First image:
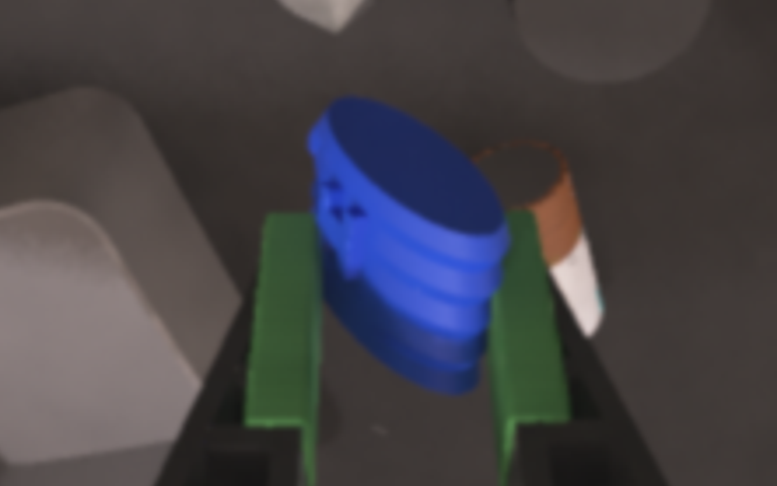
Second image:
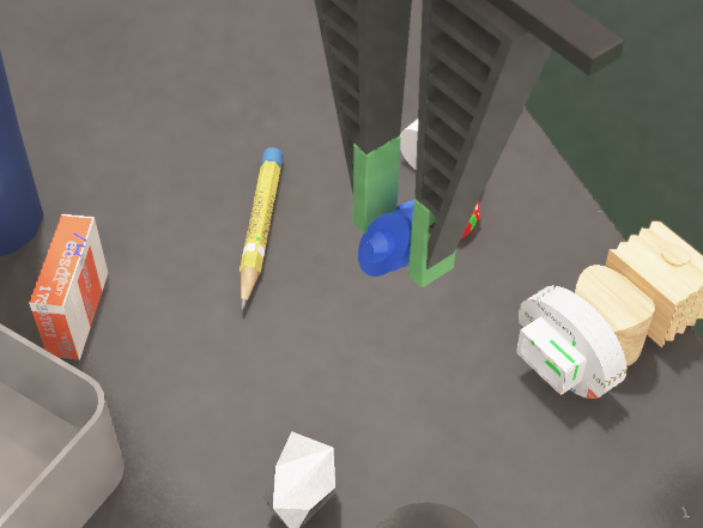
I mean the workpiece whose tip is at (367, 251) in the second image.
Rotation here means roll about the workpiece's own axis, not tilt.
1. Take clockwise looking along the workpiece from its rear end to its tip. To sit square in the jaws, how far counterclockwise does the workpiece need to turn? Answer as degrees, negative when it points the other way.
-26.9
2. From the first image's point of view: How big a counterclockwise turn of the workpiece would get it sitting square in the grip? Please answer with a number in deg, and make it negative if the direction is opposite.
-26.9
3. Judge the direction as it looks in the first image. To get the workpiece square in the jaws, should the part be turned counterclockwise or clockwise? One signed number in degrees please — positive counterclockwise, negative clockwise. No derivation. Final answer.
-26.9
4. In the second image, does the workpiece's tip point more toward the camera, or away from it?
Toward
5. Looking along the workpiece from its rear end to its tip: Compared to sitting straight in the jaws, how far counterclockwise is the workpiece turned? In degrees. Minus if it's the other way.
26.9
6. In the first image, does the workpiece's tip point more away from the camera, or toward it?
Away
